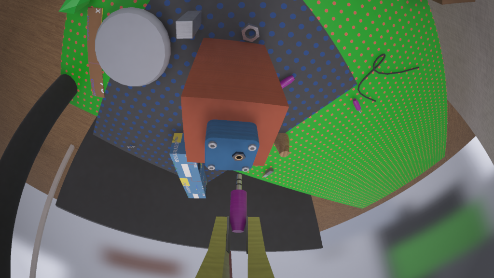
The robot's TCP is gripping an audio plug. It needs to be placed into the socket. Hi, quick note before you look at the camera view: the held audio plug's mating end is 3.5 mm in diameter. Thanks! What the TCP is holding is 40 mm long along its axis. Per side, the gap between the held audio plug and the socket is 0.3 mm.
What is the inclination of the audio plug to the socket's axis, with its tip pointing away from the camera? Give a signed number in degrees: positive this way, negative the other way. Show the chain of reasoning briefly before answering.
Tip at (239, 174)
30 mm back along its center line: (238, 216)
If it were straight, that would be at (241, 215)
The difference has a component of 0.1 px farther from the camera
At about 0.5 px/mm, that's 0.1 / 0.5 = 0.2 mm
Its back end leans asin(0.2 / 30) = 0° that way
=> 0
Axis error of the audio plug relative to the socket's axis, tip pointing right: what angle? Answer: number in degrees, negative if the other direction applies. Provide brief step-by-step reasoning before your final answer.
Tip at (239, 174)
30 mm back along its center line: (238, 216)
If it were straight, that would be at (241, 215)
The difference has a component of 3.4 px left
At about 1.64 px/mm, that's 3.4 / 1.64 = 2.1 mm
Its back end leans asin(2.1 / 30) = 4° that way, so its tip points right
=> 4
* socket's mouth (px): (238, 157)
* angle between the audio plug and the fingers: 0°
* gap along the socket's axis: 15.2 mm
